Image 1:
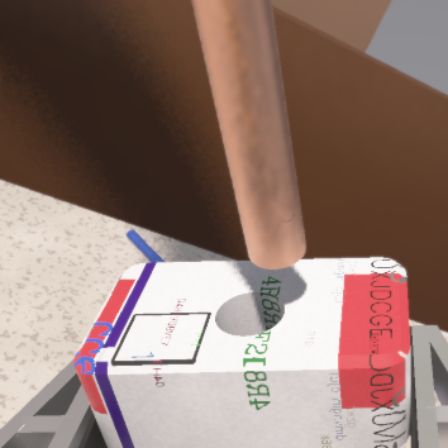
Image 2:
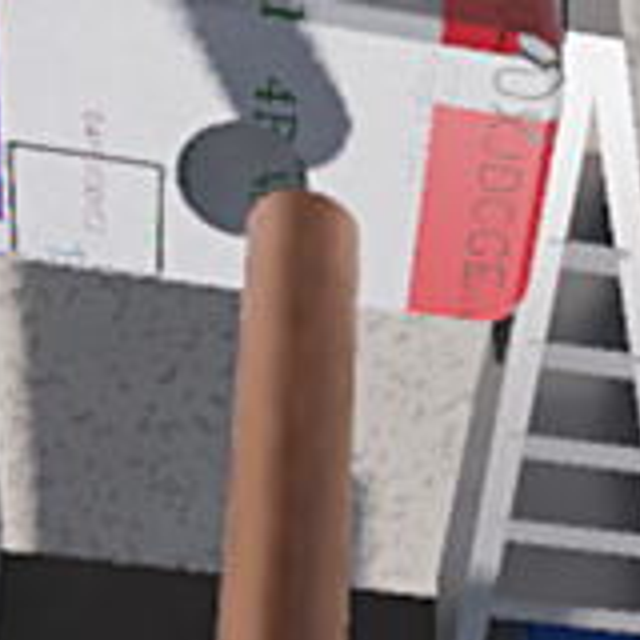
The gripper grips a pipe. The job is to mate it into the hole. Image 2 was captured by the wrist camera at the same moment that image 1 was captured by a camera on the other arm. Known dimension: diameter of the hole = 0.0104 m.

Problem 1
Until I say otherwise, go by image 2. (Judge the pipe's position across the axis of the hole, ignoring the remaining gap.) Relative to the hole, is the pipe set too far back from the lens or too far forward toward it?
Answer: Too far forward toward the lens, 2.8 mm.
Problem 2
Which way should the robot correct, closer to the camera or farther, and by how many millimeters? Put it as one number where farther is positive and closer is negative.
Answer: +2.8 mm
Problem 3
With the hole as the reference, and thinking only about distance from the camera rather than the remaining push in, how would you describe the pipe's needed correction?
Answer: Further from the camera
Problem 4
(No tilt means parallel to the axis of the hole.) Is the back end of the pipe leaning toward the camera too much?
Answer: No
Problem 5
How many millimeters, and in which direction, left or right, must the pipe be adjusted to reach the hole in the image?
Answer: 4.9 mm, left
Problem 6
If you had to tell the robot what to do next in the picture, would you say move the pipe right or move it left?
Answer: I'd say move it left.
